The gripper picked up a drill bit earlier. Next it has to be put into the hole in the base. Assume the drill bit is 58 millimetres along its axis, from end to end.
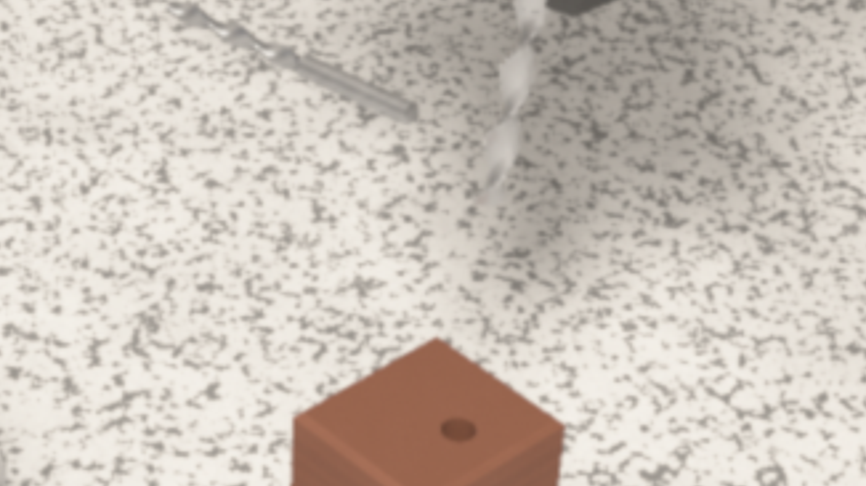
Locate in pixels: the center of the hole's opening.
(458, 429)
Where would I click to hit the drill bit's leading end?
(489, 200)
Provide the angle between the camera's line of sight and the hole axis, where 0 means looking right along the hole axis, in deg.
49
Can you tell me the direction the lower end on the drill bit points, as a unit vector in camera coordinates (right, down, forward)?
[-0.10, 0.77, 0.63]
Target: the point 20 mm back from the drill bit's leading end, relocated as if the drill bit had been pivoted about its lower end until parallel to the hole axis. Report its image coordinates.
(500, 70)
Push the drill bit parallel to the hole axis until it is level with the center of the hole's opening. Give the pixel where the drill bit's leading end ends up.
(469, 434)
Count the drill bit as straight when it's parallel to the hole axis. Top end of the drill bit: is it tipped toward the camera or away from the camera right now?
toward
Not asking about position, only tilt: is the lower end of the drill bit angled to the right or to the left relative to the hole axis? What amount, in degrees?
6° left
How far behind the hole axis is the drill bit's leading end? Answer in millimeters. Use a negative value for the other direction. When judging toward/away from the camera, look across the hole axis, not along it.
-0.8
